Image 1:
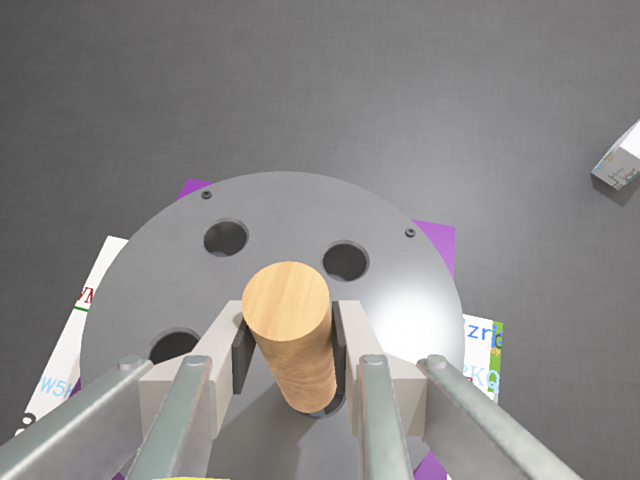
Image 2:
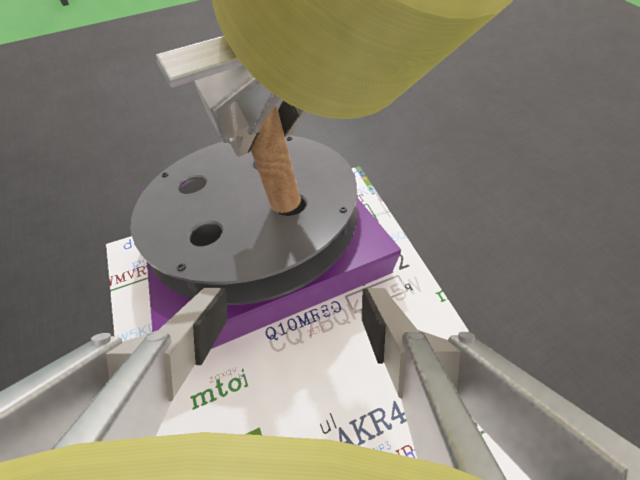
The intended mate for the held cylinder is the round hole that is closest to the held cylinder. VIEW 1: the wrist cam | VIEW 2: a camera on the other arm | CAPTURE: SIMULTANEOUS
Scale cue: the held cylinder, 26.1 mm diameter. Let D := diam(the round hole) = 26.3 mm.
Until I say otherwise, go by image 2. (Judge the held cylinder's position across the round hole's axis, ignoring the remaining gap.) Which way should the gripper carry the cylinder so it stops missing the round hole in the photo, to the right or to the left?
It should carry it to the right.
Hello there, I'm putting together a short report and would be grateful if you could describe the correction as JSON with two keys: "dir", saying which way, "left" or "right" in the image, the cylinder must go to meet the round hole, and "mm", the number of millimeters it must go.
{"dir": "right", "mm": 4}
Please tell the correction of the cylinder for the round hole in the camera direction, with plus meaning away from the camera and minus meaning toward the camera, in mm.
+2 mm
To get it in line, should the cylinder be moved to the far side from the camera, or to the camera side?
To the far side from the camera, 2 mm.
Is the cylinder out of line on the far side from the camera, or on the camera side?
On the camera side, 2 mm.
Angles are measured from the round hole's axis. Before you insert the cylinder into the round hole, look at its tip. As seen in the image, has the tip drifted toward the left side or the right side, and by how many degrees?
The right side, 4 degrees
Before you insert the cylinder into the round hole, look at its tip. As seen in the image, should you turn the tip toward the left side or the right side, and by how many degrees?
The left side, 4 degrees
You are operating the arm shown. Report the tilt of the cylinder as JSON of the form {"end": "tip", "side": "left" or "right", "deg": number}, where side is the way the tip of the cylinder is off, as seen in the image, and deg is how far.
{"end": "tip", "side": "right", "deg": 4}
